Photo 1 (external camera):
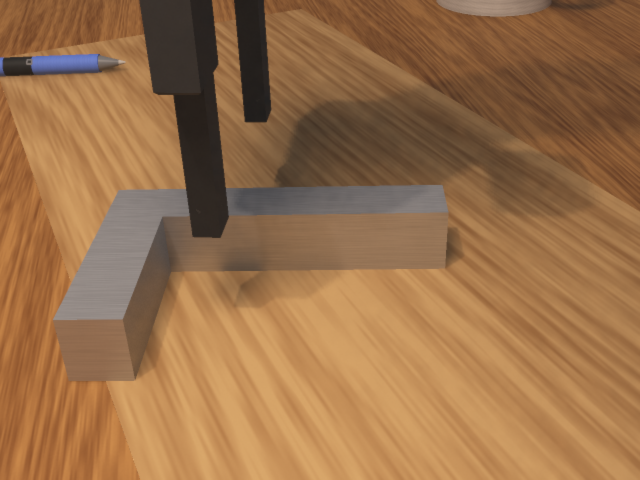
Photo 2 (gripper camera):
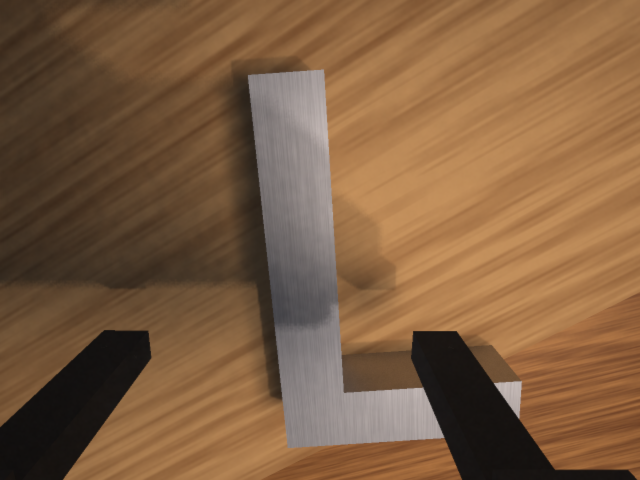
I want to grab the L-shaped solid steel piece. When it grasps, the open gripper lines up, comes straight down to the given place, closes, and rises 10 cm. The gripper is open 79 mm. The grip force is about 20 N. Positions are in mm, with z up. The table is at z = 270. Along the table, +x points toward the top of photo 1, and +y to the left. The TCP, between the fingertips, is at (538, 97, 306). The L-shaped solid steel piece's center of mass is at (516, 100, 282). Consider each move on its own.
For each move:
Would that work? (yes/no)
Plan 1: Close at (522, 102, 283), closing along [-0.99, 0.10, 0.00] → yes
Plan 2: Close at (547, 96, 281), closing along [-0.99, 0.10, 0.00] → yes
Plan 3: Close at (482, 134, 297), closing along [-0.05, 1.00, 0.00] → no
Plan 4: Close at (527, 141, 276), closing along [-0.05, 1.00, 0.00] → no
